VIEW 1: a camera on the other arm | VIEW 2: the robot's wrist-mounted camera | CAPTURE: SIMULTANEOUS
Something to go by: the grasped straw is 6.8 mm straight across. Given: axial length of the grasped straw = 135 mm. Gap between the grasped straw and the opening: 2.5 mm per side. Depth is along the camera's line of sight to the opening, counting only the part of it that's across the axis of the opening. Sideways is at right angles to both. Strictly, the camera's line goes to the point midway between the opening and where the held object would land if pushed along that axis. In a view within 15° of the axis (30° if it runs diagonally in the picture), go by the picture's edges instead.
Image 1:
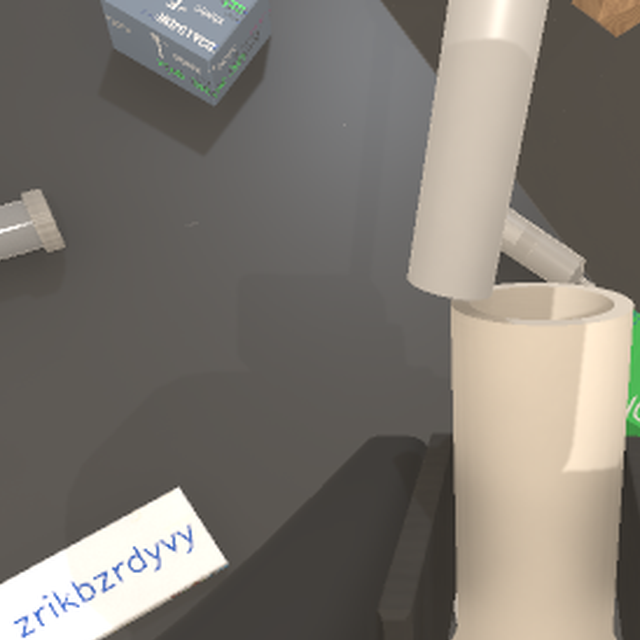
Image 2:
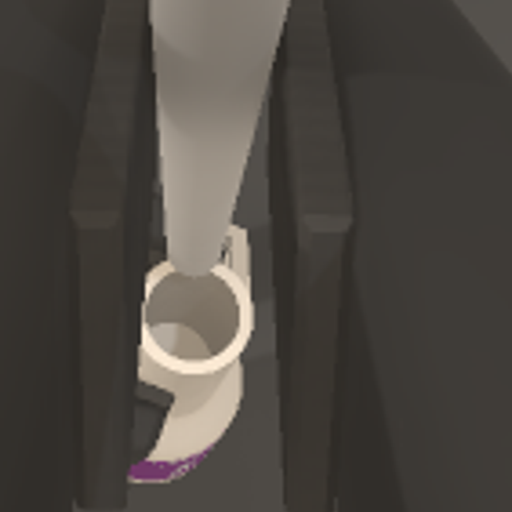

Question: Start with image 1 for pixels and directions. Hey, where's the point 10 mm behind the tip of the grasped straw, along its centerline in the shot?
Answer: (472, 152)
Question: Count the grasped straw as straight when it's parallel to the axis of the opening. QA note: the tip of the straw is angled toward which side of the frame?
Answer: Left
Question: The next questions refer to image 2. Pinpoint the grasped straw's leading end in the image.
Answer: (194, 249)
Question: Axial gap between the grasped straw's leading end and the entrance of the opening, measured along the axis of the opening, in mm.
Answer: 1.8 mm
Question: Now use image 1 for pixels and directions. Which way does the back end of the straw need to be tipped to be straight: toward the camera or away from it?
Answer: The back end needs to be tipped away from the camera.
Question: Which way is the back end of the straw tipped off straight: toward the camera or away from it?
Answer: The back end is tipped toward the camera.
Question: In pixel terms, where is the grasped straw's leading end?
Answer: (450, 285)
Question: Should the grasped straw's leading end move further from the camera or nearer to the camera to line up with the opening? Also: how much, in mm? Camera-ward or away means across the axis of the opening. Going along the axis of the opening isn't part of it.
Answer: 2.3 mm further
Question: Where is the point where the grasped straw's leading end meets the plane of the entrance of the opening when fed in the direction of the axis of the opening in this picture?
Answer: (450, 308)
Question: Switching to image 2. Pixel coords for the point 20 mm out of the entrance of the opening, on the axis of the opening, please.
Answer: (212, 272)
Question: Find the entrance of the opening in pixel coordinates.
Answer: (192, 314)
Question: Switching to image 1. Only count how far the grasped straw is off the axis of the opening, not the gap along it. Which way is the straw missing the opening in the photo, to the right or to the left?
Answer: It's missing it to the left.
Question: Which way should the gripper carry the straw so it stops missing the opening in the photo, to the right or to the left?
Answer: It should carry it to the right.
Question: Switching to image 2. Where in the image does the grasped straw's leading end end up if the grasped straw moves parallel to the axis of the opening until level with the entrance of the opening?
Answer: (192, 253)
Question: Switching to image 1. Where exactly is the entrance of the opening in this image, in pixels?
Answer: (542, 302)
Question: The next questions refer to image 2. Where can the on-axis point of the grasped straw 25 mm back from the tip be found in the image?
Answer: (196, 225)
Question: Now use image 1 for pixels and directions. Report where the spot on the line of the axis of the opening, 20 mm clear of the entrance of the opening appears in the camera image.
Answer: (547, 25)
